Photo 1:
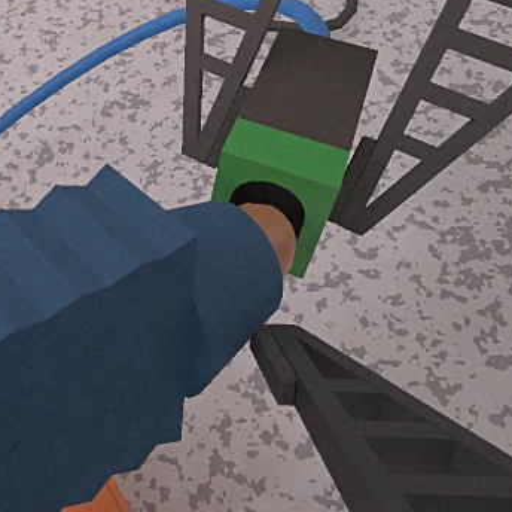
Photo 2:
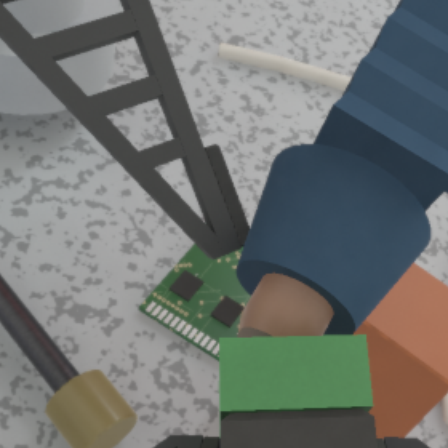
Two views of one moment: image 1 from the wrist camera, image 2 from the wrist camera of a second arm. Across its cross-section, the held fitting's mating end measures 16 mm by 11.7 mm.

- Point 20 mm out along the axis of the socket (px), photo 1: (230, 307)
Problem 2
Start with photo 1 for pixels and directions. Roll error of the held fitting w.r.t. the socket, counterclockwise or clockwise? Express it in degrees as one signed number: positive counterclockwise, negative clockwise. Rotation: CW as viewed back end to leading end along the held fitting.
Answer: 9
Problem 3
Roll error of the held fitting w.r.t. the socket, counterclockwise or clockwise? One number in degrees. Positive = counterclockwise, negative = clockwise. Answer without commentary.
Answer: 9
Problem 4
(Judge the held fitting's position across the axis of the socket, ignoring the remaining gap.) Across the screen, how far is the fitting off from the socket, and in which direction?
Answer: 2.4 mm to the right
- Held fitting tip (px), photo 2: (267, 348)
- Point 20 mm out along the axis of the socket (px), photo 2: (279, 237)
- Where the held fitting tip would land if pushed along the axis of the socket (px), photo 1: (276, 227)
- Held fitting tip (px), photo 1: (272, 238)
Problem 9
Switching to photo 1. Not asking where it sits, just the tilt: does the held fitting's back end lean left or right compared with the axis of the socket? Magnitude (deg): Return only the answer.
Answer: Left, 31°
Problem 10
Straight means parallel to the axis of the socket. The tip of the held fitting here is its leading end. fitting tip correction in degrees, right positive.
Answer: -31
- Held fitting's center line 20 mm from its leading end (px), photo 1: (180, 290)
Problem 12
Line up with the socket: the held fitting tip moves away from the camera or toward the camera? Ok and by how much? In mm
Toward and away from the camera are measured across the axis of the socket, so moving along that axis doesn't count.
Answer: Toward, 1.2 mm
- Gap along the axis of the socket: 2.8 mm
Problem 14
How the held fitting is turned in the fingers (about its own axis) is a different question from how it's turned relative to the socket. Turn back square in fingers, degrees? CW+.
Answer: +6°
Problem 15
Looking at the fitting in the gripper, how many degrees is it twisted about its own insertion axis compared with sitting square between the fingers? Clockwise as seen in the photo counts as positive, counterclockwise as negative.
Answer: -6°
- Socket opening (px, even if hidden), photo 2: (285, 363)
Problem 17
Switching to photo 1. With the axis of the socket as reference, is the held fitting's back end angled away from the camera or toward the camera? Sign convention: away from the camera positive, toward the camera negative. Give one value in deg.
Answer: -1
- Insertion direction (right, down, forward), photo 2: [0.06, 0.90, -0.43]
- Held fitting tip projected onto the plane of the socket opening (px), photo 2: (268, 366)
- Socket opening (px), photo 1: (263, 217)
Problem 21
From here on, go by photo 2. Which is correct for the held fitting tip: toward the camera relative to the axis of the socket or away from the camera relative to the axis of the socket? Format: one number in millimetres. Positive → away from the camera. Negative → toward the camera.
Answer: 1.1
